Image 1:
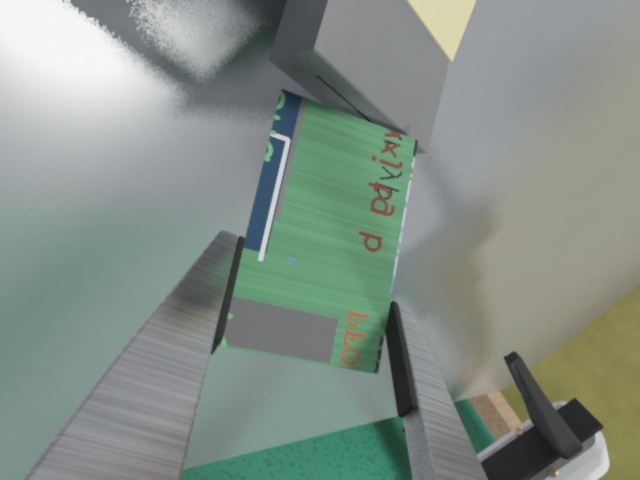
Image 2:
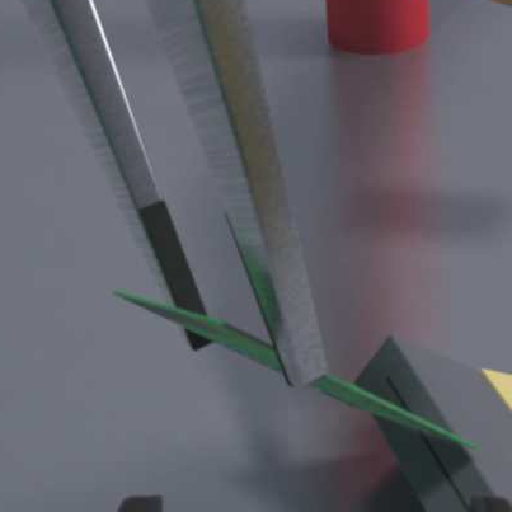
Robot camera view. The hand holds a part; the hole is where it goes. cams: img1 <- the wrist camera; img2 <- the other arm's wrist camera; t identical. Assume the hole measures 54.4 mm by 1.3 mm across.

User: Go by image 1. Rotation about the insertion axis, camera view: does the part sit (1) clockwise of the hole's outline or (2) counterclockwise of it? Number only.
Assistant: 2

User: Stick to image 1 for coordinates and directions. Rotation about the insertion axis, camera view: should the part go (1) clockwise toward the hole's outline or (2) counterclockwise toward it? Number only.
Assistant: 1

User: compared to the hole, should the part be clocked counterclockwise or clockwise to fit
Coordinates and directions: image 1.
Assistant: clockwise

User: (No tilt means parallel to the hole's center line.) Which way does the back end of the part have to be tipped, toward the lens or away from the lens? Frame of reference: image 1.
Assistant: Away from the lens

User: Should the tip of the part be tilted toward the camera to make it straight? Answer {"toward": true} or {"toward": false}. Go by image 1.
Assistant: {"toward": true}

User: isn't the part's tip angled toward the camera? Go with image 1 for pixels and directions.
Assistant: no

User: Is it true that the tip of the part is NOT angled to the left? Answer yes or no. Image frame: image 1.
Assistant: no

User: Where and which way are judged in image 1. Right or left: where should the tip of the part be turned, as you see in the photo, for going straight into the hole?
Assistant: right

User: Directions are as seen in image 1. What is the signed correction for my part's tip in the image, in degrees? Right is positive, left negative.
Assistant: 3°

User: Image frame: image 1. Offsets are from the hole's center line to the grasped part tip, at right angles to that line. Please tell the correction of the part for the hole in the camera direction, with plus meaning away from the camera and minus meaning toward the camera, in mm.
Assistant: +3.7 mm

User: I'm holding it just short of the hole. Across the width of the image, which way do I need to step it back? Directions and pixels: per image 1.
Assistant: To the right.
